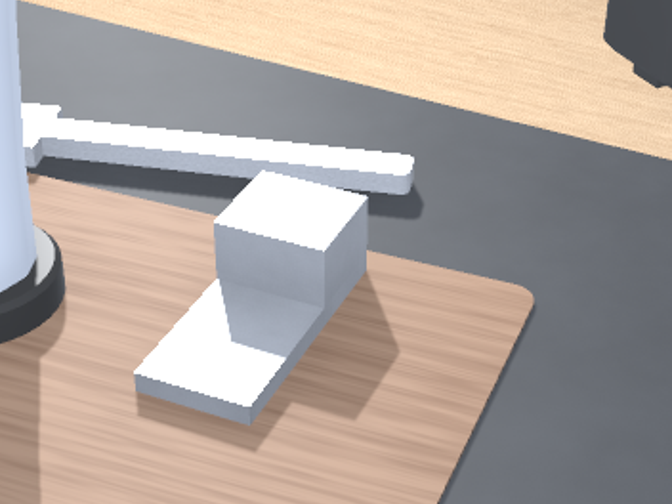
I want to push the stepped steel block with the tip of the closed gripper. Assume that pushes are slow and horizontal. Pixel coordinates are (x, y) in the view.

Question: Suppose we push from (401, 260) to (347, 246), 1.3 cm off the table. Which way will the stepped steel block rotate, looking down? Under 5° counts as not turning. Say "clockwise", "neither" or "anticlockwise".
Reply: anticlockwise
